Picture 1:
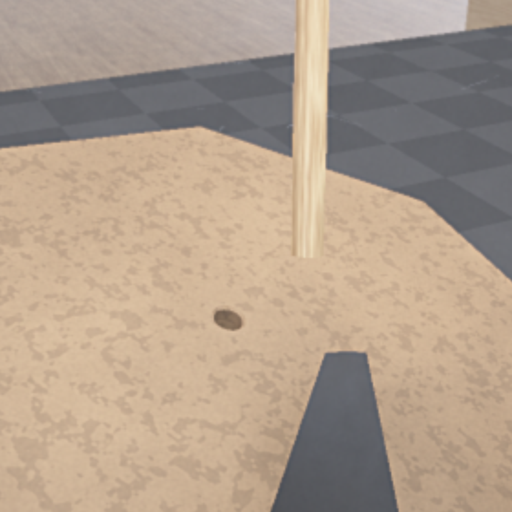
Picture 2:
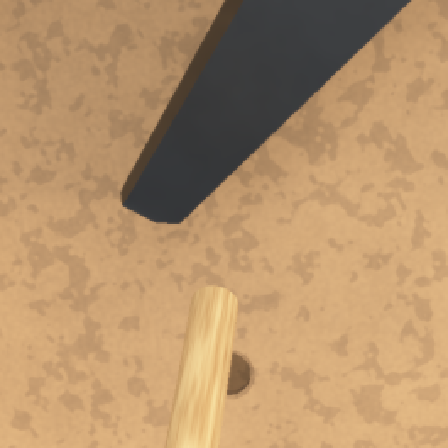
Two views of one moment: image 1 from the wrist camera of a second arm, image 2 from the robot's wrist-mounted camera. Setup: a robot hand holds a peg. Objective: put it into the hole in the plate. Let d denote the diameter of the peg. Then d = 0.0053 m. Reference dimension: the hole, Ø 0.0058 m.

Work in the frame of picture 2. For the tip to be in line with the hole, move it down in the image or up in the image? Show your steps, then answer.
Tip at (214, 304), hole at (228, 374)
Gap along the axis ≈ 27.5 mm
Pushed straight in, it lands at (229, 270)
Its miss has a component of 104.5 px up in the image
Scale that way ≈ 7.5 px/mm
Offset = 104.5 / 7.5 = 13.9 mm
Final answer: down
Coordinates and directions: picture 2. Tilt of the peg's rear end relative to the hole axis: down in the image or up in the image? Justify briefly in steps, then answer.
Tip at (214, 304)
20 mm back along its center line: (193, 435)
If it were straight, that would be at (200, 337)
The difference has a component of 104.9 px down in the image
At about 9.85 px/mm, that's 104.9 / 9.85 = 10.6 mm
Its rear end leans asin(10.6 / 20) = 32° that way, so its tip points up in the image
Final answer: down
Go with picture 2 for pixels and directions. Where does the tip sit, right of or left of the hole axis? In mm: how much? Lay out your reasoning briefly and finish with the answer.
Tip at (214, 304), hole at (228, 374)
Gap along the axis ≈ 27.5 mm
Pushed straight in, it lands at (229, 270)
Its miss has a component of 2.3 px right
Scale that way ≈ 7.59 px/mm
Offset = 2.3 / 7.59 = 0.3 mm
Final answer: right, 0.3 mm
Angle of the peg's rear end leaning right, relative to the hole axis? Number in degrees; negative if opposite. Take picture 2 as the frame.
-3
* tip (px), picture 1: (307, 255)
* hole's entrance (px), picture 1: (228, 317)
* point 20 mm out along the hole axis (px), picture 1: (256, 236)
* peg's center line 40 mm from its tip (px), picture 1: (312, 3)
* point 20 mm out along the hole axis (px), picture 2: (218, 410)
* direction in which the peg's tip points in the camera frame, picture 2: [0.05, -0.69, 0.72]
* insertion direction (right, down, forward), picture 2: [-0.01, -0.20, 0.98]
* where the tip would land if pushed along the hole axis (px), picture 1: (262, 370)
